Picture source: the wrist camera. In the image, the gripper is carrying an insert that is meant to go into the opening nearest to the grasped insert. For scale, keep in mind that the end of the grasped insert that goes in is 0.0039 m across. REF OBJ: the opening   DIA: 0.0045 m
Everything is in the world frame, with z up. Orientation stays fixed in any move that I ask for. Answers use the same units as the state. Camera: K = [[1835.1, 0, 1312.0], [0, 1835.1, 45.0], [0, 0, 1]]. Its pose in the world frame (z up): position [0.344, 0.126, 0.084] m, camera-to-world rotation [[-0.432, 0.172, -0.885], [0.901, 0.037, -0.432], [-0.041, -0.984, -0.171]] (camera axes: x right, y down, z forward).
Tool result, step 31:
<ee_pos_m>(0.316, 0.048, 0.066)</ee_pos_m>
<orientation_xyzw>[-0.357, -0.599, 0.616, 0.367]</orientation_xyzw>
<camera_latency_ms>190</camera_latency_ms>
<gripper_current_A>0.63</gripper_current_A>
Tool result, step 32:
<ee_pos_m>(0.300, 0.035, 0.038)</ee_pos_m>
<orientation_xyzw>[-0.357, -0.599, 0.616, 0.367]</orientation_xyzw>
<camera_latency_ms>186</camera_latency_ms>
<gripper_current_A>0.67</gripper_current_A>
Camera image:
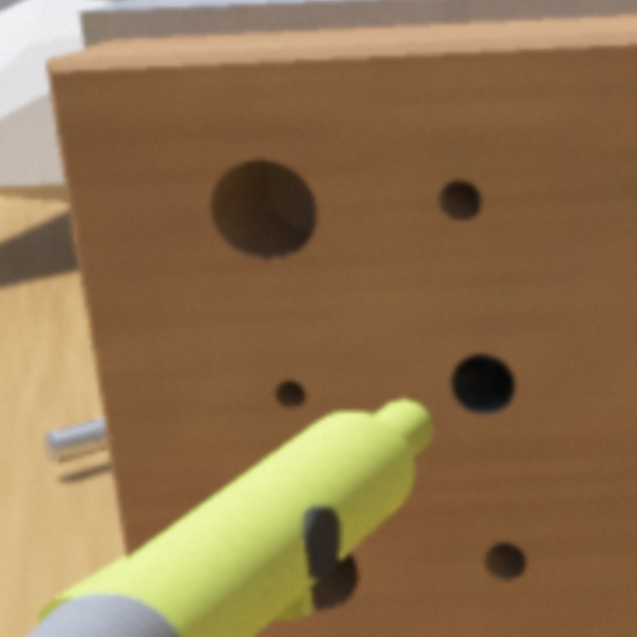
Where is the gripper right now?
(0.300, 0.035, 0.038)
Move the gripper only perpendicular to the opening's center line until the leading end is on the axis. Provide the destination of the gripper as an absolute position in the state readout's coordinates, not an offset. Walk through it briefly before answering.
Now at (0.300, 0.035, 0.038)
Move by (-0.001, 0.002, 0.000)
x: 0.300 - 0.001 = 0.299
y: 0.035 + 0.002 = 0.037
z: 0.038 + 0.000 = 0.038
Answer: (0.299, 0.037, 0.038)
